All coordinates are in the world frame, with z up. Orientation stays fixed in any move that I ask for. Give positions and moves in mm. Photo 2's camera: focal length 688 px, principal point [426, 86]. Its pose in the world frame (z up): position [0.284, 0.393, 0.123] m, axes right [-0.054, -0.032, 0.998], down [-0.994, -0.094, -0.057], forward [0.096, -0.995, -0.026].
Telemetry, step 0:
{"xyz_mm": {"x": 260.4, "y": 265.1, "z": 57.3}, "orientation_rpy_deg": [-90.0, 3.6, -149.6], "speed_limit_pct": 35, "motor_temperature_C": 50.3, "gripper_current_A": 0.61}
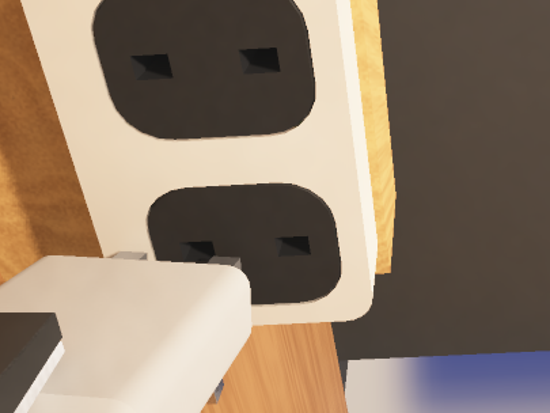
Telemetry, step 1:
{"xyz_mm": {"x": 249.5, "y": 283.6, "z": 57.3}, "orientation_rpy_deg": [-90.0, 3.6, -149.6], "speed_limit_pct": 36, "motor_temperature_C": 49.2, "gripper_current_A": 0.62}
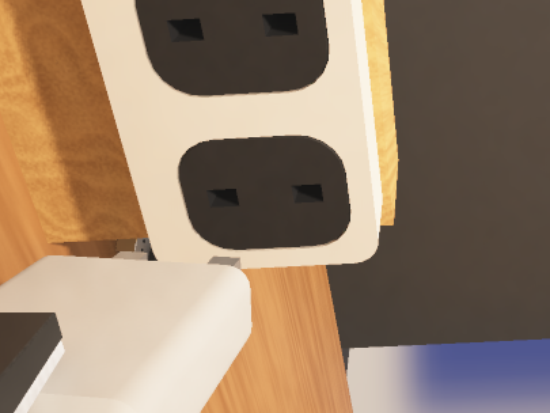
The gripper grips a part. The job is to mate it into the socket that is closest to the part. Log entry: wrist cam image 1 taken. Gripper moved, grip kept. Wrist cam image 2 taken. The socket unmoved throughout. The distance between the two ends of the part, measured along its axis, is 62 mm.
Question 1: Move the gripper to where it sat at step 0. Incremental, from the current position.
{"x": 10.9, "y": -18.5, "z": 0.0}
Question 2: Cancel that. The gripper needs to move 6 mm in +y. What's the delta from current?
{"x": 0.0, "y": 6.0, "z": 0.0}
